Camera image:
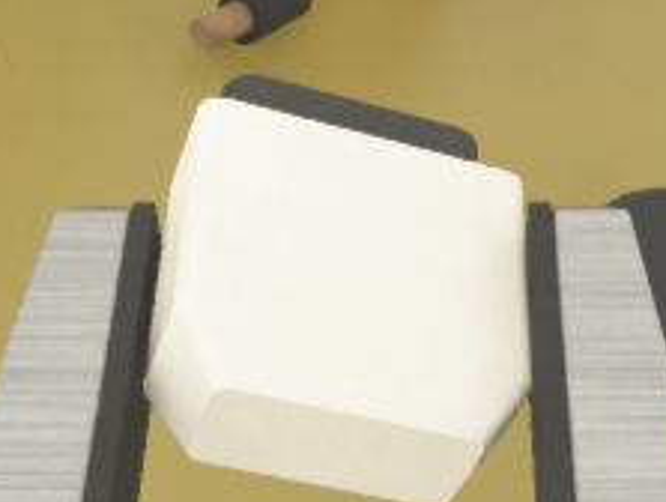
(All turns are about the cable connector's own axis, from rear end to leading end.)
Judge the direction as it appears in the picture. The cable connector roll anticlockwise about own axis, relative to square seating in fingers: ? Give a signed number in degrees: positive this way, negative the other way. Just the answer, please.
-20

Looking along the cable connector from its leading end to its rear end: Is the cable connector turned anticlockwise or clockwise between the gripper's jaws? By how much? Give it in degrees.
Anticlockwise, 20 degrees

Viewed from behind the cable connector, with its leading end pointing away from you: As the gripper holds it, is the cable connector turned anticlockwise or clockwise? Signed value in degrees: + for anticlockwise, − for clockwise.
-20
